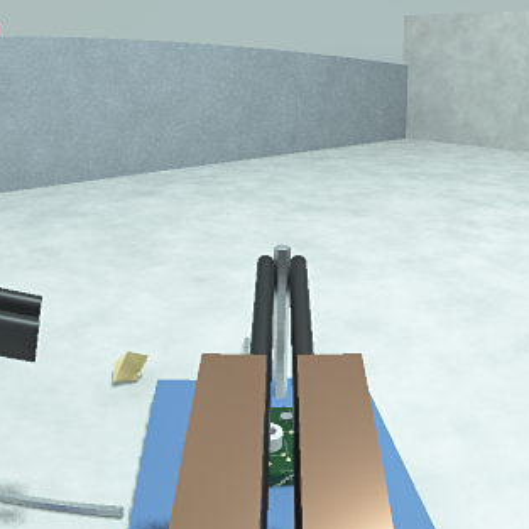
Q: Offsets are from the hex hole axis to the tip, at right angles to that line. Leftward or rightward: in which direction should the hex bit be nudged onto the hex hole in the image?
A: Leftward
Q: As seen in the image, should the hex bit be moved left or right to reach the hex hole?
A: Left
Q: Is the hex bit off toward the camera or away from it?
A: toward
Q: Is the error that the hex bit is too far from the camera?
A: No
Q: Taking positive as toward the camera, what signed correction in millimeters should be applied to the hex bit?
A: -4 mm
